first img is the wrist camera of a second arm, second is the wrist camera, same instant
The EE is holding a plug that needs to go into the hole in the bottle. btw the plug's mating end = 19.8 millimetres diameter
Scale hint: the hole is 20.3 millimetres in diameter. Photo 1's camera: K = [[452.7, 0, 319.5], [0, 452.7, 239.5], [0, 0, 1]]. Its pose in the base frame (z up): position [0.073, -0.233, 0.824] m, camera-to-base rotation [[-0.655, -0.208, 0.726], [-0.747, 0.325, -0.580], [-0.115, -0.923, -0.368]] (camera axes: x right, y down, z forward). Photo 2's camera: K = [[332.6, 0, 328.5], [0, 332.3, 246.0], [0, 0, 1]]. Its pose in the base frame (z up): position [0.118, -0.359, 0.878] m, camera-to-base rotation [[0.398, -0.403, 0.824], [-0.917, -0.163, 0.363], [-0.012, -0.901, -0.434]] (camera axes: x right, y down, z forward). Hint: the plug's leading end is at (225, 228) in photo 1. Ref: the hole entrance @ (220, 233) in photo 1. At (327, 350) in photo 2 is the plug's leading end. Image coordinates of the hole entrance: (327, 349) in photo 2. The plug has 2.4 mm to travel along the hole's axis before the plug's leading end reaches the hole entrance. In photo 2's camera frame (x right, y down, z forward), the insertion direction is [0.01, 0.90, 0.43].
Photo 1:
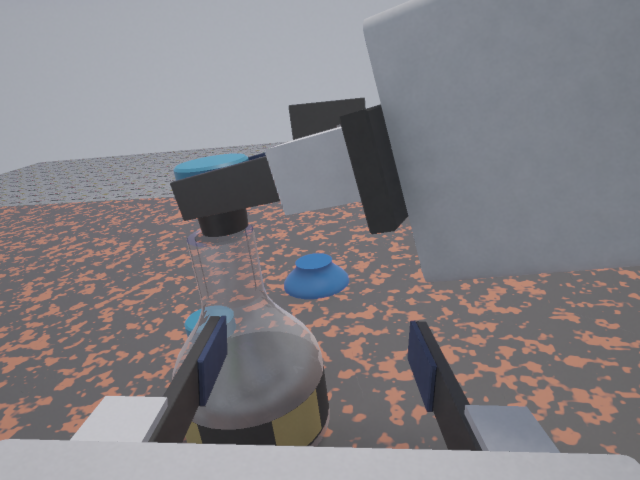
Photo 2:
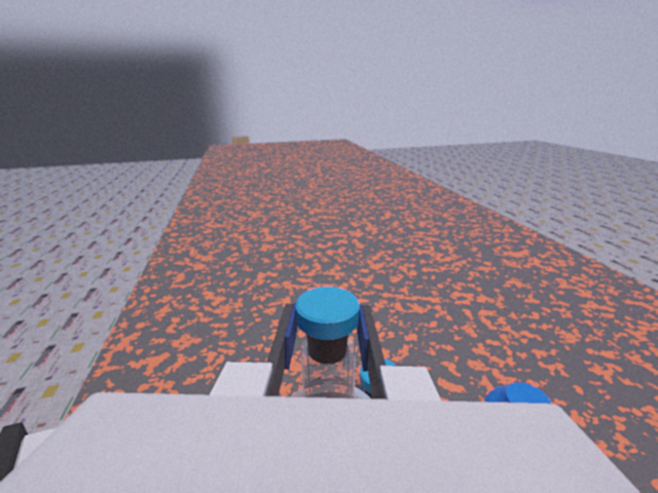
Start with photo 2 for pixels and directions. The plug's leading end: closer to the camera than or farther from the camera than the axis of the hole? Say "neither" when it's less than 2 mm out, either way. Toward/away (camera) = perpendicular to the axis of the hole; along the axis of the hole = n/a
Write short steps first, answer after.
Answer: Photo 2: leading end at (327, 350), hole at (327, 349)
Photo 1: leading end at (225, 228), hole at (220, 233)
Let g be the gap along the axis, d the offset away from photo 2's camera, and s the offset to the right in photo 2
s ≈ -0.3 mm
In photo 2 it looks -0.4 mm out along the axis: 0.73 g + 0.68 d = -0.4
In photo 1 it looks 2.3 mm across the axis (right is positive): -0.77 d + 0.64 s = 2.3
Solving: g = 2.5 mm, d = -3.2 mm
Answer: closer
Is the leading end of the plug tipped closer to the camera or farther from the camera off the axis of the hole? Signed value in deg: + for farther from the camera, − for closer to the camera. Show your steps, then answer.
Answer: If it were straight, the plug would be seen about 47° from end-on
It's seen about 49° from end-on
Its top leans 49 - 47 = 2° farther from the camera, so its leading end points closer to the camera
Answer: -2
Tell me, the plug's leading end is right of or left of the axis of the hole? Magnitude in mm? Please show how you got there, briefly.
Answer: Leading end at (327, 350), hole at (327, 349)
Gap along the axis ≈ 2.4 mm
Pushed straight in, it lands at (327, 354)
Its miss has a component of 0.6 px left
Scale that way ≈ 2.1 px/mm
Offset = 0.6 / 2.1 = 0.3 mm
Answer: 0.3 mm left
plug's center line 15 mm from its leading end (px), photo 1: (217, 191)
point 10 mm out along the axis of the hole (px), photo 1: (215, 209)
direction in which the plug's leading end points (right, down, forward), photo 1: [0.13, 0.93, 0.34]
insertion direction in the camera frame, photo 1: [0.12, 0.92, 0.37]
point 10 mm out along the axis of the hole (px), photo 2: (327, 332)
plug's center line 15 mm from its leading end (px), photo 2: (327, 323)
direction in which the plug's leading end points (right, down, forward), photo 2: [0.00, 0.91, 0.41]
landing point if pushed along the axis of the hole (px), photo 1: (226, 234)
